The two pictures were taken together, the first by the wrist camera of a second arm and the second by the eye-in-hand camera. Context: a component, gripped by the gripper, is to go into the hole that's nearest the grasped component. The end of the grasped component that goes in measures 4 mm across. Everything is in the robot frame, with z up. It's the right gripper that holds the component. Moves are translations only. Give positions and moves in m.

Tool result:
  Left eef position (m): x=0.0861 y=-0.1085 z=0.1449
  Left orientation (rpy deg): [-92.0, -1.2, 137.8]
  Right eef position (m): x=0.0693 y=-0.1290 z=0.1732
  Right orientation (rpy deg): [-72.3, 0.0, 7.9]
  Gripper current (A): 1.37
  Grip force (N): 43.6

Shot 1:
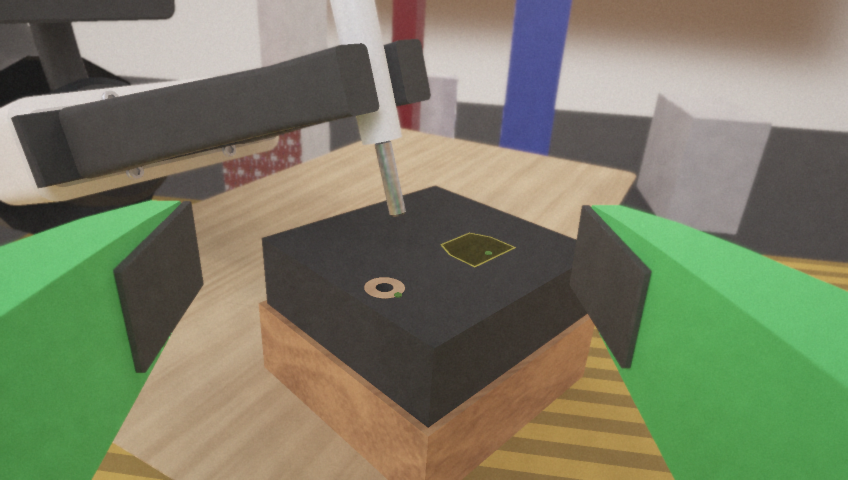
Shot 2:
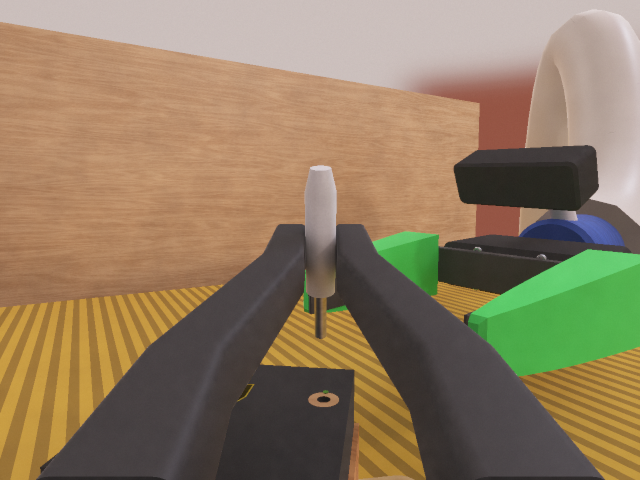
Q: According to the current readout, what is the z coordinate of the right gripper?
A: 0.1732
